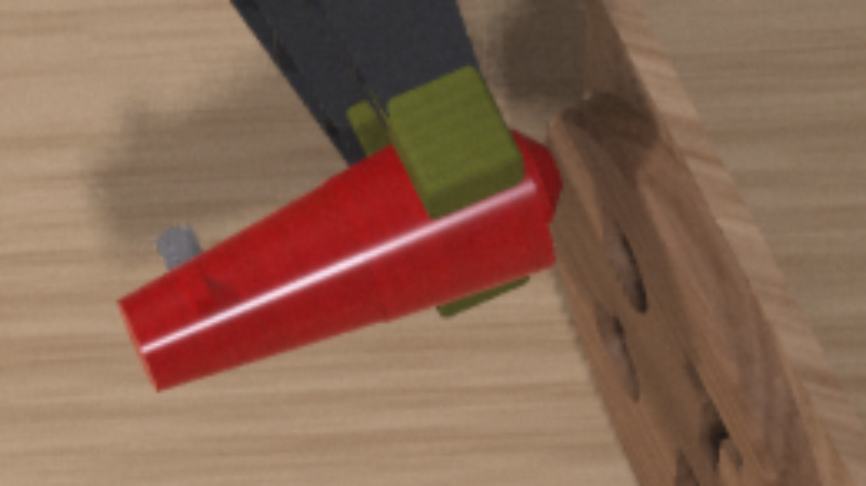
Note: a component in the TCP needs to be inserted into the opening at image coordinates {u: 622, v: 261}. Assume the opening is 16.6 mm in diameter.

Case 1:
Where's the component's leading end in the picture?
[552, 166]
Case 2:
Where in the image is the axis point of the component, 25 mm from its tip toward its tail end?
[392, 235]
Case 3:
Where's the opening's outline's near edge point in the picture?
[634, 257]
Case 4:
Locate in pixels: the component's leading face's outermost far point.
[549, 167]
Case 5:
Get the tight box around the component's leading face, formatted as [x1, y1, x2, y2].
[543, 144, 562, 187]
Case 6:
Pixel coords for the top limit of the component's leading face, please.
[543, 144]
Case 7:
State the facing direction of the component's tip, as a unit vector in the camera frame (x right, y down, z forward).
[0.91, -0.41, 0.08]
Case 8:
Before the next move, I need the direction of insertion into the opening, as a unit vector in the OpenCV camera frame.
[0.91, -0.39, 0.12]
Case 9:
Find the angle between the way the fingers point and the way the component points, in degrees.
90
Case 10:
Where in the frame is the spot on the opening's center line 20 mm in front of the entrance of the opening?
[497, 312]
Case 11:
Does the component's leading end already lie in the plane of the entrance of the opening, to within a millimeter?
No
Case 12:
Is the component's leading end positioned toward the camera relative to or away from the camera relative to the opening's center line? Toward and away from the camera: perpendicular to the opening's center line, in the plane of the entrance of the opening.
Toward
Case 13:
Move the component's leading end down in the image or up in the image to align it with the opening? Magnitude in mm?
16 mm down
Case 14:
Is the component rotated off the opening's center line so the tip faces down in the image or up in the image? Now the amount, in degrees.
1 deg up
